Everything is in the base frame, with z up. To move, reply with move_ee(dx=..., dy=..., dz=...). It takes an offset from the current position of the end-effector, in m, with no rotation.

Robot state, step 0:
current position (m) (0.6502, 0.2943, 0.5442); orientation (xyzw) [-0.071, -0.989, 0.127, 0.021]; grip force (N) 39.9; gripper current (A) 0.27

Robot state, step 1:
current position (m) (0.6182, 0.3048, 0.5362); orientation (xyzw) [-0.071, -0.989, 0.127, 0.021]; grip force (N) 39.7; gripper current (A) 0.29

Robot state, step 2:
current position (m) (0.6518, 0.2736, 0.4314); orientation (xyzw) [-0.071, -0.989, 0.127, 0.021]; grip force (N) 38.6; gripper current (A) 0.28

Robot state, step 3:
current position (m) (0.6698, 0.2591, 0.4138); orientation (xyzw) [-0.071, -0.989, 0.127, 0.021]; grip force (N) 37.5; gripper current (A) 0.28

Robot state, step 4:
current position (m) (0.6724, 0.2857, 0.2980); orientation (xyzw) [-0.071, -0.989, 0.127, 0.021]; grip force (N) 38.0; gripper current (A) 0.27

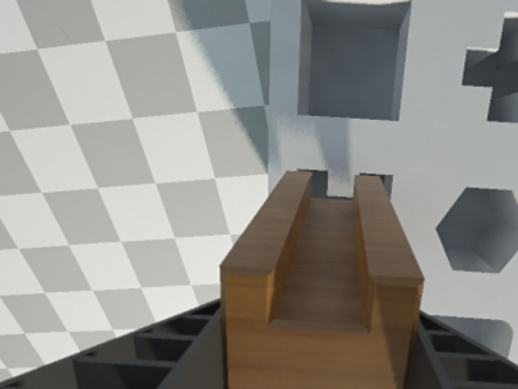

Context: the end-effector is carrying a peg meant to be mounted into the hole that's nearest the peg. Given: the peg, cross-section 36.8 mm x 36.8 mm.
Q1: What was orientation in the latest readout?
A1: [-0.071, -0.989, 0.127, 0.021]
